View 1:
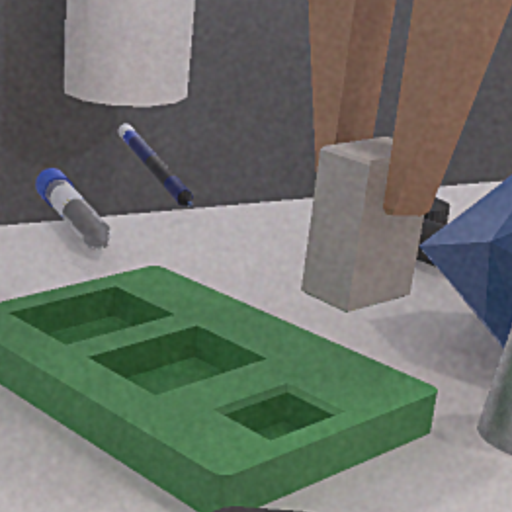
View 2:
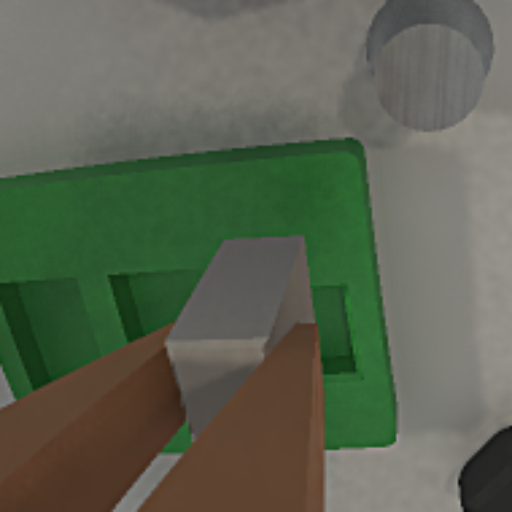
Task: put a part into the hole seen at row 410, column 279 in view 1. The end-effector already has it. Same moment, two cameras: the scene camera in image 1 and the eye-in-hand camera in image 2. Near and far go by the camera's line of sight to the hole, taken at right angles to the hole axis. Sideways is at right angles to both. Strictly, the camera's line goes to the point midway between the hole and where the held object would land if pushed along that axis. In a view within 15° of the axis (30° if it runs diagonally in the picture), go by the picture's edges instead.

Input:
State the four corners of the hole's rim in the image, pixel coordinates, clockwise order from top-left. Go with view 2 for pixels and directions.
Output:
(275, 295), (342, 290), (356, 376), (293, 379)
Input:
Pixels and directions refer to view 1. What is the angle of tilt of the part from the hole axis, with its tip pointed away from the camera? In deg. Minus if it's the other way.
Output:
0.8
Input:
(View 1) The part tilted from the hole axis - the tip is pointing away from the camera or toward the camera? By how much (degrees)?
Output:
Away, 0.8 degrees
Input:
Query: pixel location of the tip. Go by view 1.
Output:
(355, 295)
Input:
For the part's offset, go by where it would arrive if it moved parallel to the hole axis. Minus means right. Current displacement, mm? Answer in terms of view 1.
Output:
-15.1 mm
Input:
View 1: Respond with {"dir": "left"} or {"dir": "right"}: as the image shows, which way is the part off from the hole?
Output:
{"dir": "right"}
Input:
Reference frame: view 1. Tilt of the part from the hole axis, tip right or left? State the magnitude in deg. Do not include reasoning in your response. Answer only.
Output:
Left, 1.1 degrees
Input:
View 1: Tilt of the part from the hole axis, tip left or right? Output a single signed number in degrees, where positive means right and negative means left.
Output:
-1.1
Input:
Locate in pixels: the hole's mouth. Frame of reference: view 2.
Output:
(316, 337)
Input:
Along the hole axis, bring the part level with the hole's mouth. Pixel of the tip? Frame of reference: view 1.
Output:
(343, 384)
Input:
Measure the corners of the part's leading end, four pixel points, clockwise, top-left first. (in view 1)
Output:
(305, 293), (363, 278), (404, 296), (346, 312)
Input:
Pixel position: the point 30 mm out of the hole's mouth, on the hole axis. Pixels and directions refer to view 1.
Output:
(292, 299)
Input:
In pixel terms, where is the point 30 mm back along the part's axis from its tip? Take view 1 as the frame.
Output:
(372, 183)
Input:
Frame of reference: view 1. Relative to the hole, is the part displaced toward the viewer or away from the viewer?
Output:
Away from the viewer
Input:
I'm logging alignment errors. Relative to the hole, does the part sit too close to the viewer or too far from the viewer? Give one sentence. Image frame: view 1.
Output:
It sits too far from the viewer.
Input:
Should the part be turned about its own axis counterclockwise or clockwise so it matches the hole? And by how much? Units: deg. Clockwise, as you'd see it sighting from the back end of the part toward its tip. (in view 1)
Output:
Counterclockwise, 2.5 degrees
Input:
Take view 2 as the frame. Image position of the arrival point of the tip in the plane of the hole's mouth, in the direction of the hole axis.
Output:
(294, 240)
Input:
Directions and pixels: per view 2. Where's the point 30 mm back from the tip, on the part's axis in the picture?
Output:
(241, 377)
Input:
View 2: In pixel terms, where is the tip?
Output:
(272, 291)
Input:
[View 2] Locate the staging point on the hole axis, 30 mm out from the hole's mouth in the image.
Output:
(297, 411)
